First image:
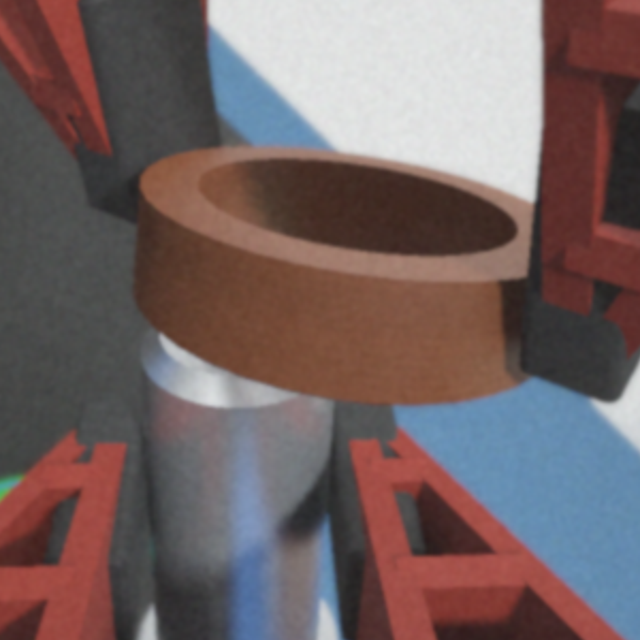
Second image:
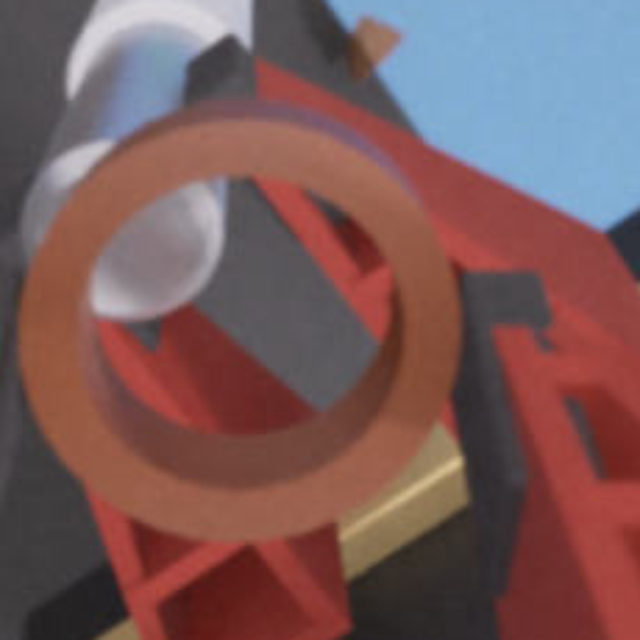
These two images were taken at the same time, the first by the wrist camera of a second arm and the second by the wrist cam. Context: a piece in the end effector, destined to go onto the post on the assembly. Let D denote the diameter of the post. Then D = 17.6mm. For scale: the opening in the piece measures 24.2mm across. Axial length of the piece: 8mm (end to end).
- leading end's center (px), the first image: [342, 302]
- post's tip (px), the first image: [239, 330]
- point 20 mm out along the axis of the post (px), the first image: [240, 115]
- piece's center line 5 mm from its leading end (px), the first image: [351, 242]
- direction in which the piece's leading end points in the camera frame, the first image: [-0.13, 0.95, 0.30]
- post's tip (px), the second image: [119, 242]
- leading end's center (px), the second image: [243, 294]
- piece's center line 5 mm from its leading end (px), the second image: [242, 318]
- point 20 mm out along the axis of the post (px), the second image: [85, 380]
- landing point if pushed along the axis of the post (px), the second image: [244, 251]
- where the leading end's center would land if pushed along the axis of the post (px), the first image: [337, 377]

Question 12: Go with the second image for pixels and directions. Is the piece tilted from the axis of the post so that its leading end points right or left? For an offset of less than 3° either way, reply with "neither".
neither

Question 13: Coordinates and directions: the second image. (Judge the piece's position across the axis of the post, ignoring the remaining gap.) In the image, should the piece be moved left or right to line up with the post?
Left

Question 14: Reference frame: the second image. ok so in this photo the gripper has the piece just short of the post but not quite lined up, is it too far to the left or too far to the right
too far to the right

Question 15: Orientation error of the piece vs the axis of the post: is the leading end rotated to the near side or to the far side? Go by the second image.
far side

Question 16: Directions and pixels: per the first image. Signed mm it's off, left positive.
-8 mm
